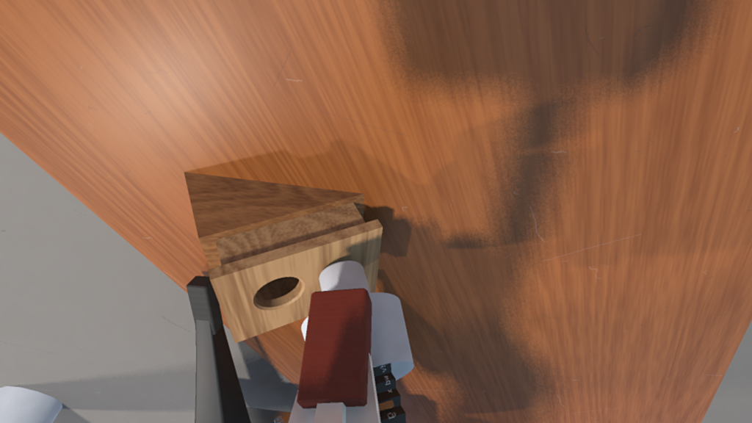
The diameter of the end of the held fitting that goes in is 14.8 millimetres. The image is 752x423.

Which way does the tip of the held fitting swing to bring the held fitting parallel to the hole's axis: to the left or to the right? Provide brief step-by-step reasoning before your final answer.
Tip at [341, 272]
10 mm back along its center line: [348, 300]
If it were straight, that would be at [352, 296]
The difference has a component of 5.6 px to the left
At about 3.25 px/mm, that's 5.6 / 3.25 = 1.7 mm
Its rear end leans asin(1.7 / 10) = 10° that way, so its tip points to the right
=> Left

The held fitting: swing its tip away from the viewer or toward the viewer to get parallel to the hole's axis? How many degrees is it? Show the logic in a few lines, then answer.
If it were straight, the held fitting would be seen about 57° from end-on
It's seen about 63° from end-on
Its rear end leans 63 - 57 = 6° away from the viewer, so its tip points toward the viewer
=> Away, 6°
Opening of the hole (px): [279, 294]
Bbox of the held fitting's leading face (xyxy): [319, 260, 361, 283]
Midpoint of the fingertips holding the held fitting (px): [356, 329]
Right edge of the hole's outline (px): [302, 284]
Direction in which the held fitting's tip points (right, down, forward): [-0.28, -0.78, 0.56]
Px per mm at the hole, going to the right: 3.3
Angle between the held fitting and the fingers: 17°
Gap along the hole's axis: 1.7 mm
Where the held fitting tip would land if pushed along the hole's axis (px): [339, 268]
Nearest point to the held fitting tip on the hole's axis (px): [281, 298]
